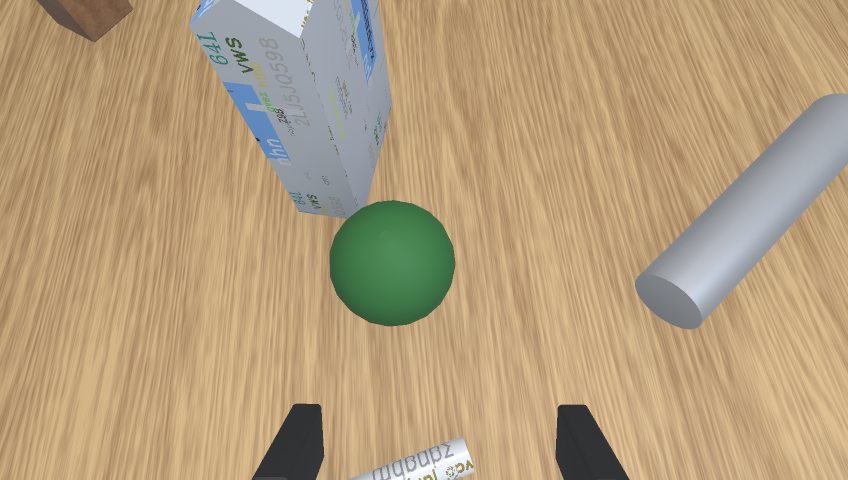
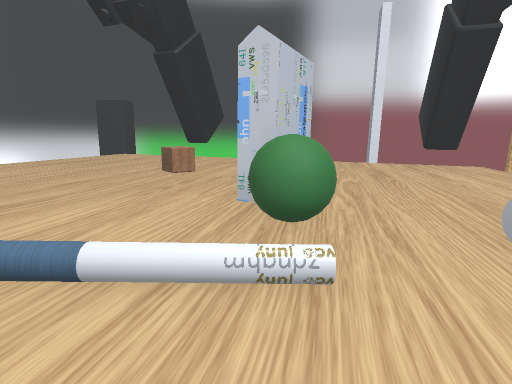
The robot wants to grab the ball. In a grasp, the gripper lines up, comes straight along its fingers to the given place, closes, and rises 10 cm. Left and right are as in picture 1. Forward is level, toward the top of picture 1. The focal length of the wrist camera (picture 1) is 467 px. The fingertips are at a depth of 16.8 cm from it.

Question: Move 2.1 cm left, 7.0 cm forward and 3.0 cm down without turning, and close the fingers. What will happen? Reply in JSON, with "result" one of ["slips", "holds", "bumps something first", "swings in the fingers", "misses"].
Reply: {"result": "holds"}
